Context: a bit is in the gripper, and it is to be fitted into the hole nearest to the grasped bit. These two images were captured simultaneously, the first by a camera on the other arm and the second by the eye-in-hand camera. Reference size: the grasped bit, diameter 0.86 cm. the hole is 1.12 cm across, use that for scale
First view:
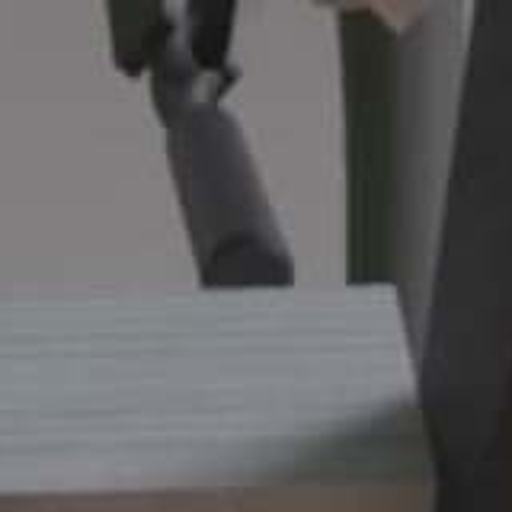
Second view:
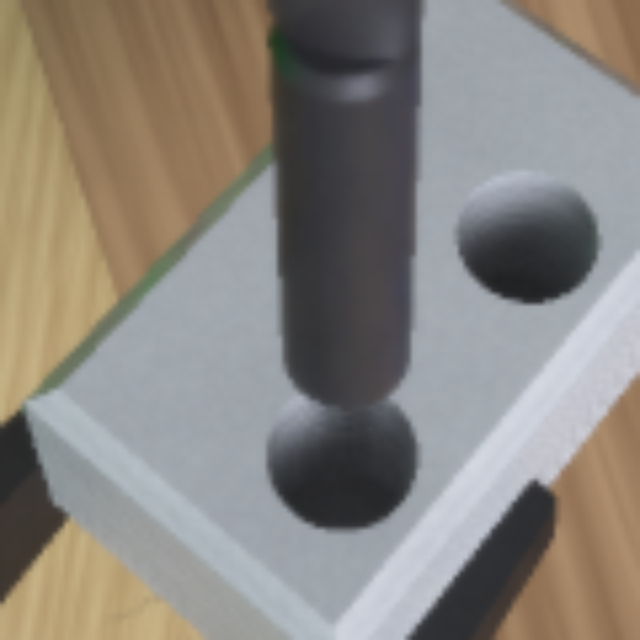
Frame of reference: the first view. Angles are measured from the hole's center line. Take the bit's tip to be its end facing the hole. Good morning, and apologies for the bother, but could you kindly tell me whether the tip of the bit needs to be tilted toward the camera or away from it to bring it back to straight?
Away
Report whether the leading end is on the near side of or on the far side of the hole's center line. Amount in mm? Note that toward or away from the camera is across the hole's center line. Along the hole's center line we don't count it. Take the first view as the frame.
0.1 mm to the far side
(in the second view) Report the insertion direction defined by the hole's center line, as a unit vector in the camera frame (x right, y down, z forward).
[0.00, 0.60, 0.80]
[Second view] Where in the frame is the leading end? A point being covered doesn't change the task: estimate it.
[346, 357]
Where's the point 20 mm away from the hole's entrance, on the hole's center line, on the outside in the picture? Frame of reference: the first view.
[245, 275]
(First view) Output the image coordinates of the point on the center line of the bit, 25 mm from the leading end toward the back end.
[214, 177]
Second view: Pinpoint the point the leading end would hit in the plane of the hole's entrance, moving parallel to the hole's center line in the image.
[345, 457]
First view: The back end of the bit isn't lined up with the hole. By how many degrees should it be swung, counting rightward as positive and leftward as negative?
+6°
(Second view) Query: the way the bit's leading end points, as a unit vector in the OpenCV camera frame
[0.01, 0.71, 0.71]
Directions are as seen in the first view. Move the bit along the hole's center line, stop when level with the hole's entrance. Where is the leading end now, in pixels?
[261, 408]
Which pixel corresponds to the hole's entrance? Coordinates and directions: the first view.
[257, 408]
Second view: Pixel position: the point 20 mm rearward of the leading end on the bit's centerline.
[345, 184]
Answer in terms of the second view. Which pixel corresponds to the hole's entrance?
[342, 455]
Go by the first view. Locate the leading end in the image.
[249, 283]
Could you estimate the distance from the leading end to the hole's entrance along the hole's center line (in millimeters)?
18.8
